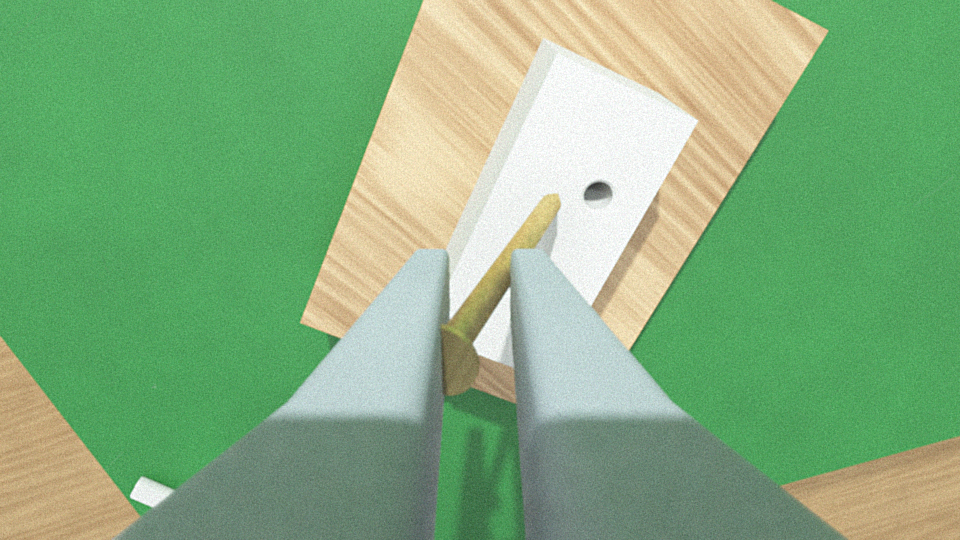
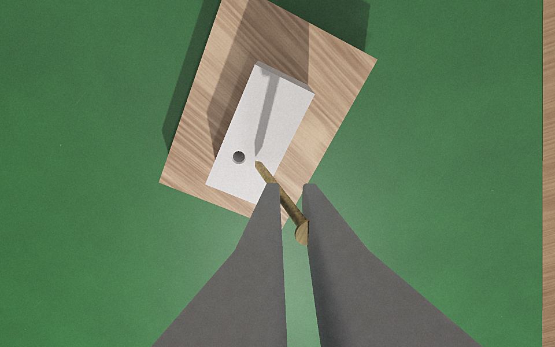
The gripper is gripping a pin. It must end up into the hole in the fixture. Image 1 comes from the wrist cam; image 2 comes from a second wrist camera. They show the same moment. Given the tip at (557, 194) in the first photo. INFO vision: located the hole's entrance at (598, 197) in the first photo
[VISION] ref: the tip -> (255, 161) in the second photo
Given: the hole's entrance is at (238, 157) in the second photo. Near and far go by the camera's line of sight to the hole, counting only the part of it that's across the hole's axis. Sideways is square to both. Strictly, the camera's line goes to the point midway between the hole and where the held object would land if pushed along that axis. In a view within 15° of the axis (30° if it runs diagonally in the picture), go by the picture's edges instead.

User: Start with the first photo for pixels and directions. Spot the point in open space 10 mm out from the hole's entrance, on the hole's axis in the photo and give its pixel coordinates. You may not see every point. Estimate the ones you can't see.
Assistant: (606, 212)

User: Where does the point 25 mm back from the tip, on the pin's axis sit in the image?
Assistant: (528, 235)

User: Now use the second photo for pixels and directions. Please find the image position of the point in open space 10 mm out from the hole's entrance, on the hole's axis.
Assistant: (236, 164)

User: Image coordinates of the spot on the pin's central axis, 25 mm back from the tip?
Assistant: (269, 179)

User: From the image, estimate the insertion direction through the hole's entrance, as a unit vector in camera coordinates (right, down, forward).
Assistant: [-0.01, -0.40, 0.91]

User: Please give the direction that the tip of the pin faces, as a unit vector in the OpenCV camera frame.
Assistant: [-0.32, -0.38, 0.87]

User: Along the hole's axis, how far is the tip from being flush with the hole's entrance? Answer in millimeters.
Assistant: 2.1 mm

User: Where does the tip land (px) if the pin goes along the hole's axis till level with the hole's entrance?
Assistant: (255, 159)

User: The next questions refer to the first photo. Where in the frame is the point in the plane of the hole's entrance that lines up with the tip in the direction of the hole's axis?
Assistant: (556, 191)

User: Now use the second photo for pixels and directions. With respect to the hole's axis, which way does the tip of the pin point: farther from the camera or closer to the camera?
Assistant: Farther

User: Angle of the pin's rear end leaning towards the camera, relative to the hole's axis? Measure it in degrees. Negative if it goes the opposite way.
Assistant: 4.6

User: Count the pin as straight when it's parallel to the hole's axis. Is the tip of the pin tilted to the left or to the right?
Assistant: The tip is tilted to the left.

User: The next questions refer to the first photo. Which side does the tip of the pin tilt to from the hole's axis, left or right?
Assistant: Right
